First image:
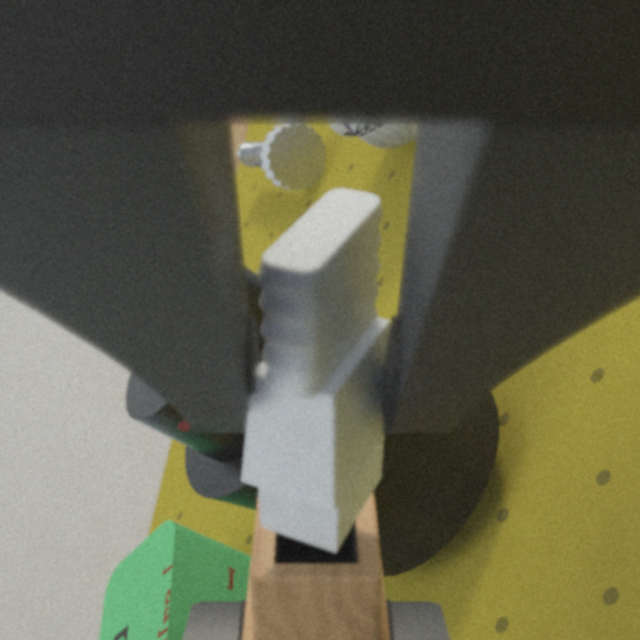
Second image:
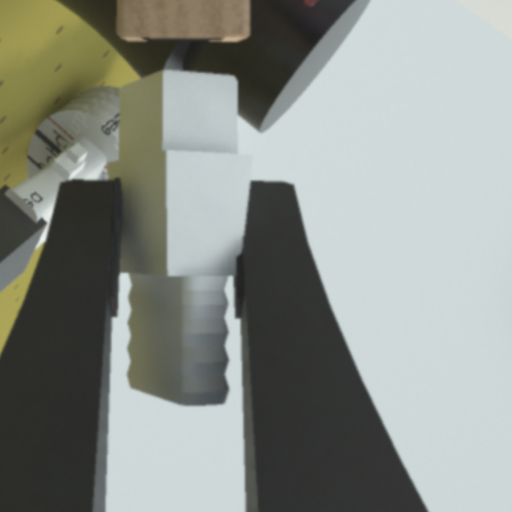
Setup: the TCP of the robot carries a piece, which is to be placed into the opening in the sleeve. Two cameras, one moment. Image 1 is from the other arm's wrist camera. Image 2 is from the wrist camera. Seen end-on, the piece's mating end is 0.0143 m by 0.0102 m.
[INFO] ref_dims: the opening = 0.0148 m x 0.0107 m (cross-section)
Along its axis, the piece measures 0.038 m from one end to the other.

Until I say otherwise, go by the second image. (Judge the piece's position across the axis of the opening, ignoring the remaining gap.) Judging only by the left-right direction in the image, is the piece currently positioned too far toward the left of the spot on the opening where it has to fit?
Yes
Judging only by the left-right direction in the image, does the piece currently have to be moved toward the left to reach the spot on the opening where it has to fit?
No
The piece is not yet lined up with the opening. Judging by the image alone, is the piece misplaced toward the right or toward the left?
Toward the left
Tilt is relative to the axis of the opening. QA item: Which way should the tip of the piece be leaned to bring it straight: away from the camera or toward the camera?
The tip should be leaned 11° toward the camera.
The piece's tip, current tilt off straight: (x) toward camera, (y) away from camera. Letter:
y
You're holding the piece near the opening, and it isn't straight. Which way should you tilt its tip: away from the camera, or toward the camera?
toward
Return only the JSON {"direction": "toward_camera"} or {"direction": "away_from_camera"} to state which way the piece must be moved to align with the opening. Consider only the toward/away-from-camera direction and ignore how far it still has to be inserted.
{"direction": "away_from_camera"}
